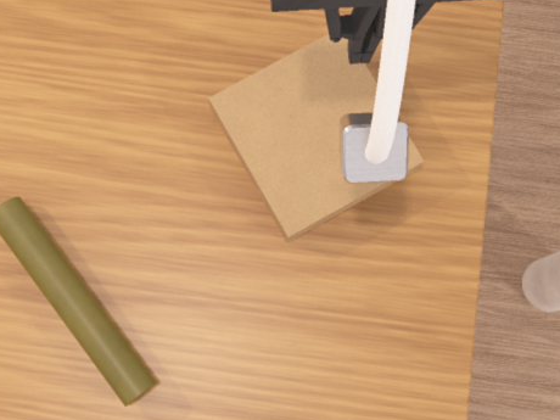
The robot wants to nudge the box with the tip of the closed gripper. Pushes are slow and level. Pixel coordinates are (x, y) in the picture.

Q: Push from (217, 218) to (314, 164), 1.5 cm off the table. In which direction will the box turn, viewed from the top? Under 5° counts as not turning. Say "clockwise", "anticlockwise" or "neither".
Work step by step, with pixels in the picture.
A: In the picture, it goes mostly right.
The center of mass is at (314, 134).
The push's line passes below the center of mass.
Pushing right, below the center of mass, turns it counterclockwise.
Answer: anticlockwise
